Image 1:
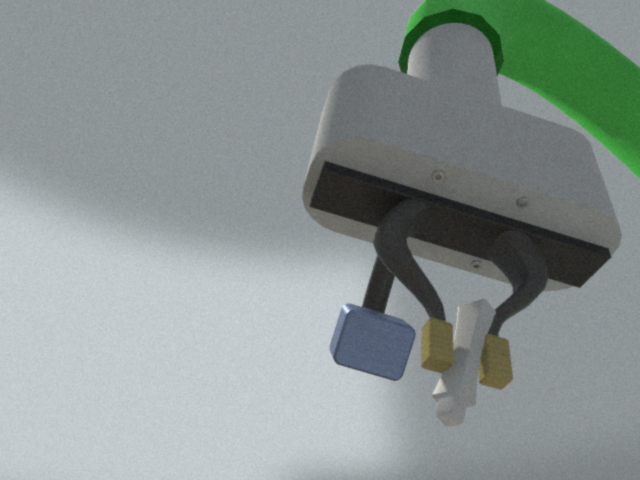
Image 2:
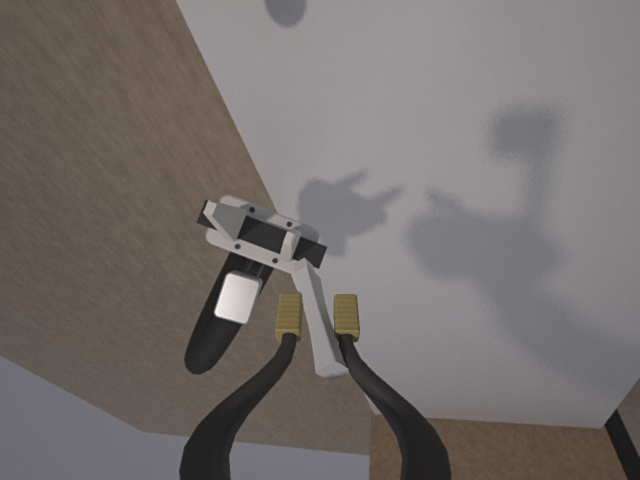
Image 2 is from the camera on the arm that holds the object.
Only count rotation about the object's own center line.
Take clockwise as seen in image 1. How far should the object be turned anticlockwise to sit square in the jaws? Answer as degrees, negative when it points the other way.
30.0

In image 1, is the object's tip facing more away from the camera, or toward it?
Toward
